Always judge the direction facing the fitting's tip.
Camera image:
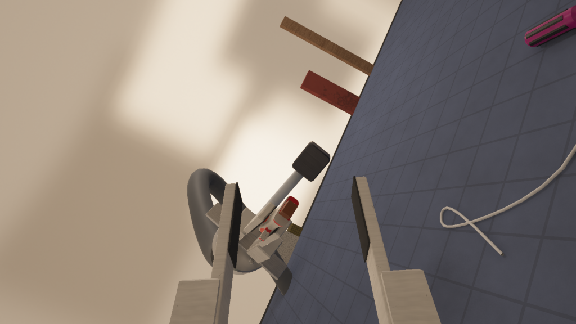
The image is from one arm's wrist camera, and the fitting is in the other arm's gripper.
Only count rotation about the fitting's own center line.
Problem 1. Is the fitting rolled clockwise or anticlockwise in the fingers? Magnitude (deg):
Anticlockwise, 7°
